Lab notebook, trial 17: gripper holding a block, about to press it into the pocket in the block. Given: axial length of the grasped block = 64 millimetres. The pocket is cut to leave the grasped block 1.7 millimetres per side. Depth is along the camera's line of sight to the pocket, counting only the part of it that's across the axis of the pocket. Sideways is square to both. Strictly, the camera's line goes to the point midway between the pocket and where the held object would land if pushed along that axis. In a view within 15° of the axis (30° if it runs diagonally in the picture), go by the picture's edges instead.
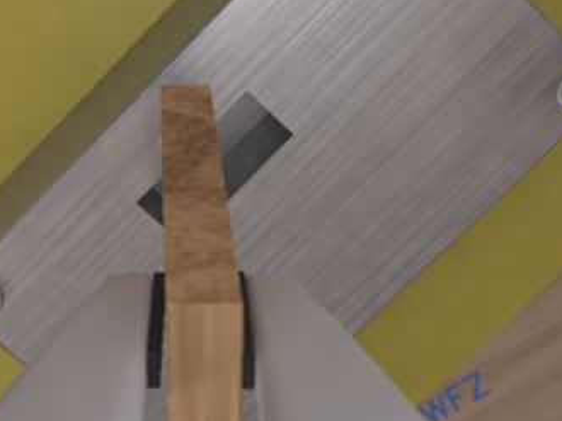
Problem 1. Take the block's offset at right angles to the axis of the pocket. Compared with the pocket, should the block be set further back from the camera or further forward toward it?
Further back

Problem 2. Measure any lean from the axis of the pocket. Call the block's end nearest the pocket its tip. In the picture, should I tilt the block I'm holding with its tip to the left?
Yes

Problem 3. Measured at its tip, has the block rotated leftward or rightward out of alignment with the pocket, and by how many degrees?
Rightward, 6°

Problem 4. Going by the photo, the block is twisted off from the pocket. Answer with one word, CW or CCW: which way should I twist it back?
CW

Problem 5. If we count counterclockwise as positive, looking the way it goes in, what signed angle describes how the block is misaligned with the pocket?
45°

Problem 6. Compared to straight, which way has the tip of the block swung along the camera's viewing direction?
Toward the camera

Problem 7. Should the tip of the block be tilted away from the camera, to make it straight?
Yes

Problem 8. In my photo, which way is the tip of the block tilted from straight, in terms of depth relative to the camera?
Toward the camera

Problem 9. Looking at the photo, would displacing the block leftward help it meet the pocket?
No

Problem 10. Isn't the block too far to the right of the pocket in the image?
No
